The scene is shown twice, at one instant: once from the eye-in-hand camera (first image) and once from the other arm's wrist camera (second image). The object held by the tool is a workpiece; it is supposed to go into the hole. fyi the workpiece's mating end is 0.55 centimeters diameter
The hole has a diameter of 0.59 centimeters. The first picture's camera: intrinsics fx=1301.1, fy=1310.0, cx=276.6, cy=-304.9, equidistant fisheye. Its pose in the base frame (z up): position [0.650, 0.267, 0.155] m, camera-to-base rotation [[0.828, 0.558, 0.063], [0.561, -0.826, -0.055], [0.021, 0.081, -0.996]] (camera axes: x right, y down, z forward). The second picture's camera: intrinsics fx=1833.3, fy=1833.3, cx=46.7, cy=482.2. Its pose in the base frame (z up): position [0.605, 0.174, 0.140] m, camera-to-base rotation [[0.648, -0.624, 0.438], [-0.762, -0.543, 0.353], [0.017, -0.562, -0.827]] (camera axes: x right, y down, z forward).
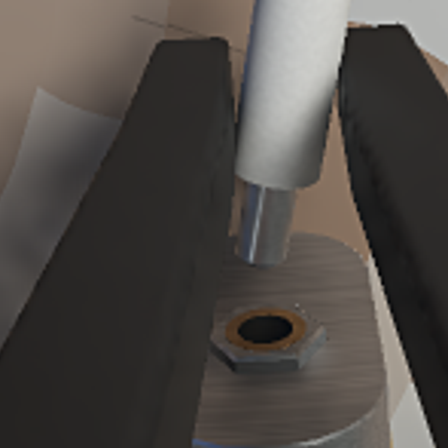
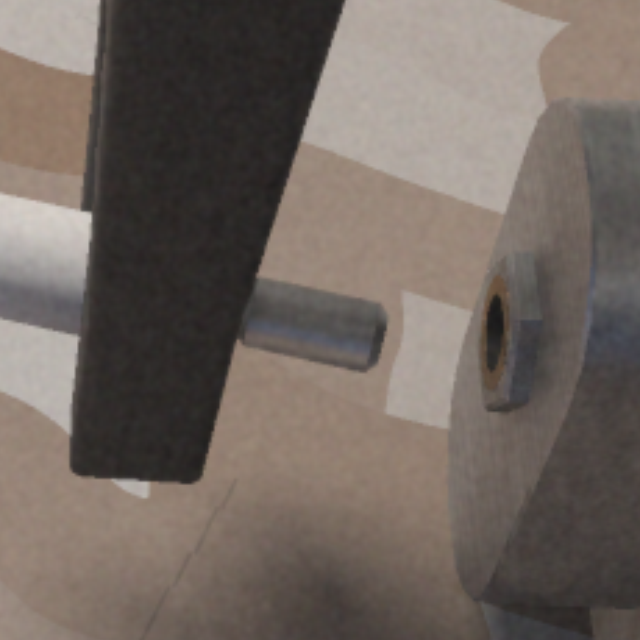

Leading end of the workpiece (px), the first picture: (259, 259)
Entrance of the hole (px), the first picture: (265, 329)
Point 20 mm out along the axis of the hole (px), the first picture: (251, 165)
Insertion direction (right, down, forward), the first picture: [0.07, 0.99, 0.08]
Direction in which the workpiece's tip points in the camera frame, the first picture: [-0.15, 0.98, 0.09]
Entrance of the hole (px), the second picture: (494, 333)
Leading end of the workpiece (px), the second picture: (382, 340)
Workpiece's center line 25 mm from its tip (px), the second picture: (63, 270)
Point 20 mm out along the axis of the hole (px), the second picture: (228, 321)
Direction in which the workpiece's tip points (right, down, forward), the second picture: [0.97, 0.23, -0.12]
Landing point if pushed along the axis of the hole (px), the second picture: (490, 344)
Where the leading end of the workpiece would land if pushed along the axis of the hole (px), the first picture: (264, 322)
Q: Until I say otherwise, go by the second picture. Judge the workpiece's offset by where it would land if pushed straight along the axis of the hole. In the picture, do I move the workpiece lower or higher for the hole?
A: Move it higher in the picture.
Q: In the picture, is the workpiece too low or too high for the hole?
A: It's too low in the picture.
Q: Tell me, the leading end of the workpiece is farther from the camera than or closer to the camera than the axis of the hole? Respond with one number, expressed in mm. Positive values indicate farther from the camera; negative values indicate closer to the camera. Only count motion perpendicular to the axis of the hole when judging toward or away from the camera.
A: +1.0
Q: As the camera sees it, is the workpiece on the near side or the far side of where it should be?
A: the far side
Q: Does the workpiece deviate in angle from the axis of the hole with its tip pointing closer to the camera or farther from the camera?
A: Closer
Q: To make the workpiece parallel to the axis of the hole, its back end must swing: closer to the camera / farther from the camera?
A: Closer
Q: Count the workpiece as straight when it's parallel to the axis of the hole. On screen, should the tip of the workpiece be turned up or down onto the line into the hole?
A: up
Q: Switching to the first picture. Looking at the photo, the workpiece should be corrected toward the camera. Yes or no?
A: Yes
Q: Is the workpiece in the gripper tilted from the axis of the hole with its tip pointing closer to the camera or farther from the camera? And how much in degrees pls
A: Farther, 1 degree
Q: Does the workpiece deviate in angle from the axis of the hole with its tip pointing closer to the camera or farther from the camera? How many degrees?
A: Farther, 1 degree
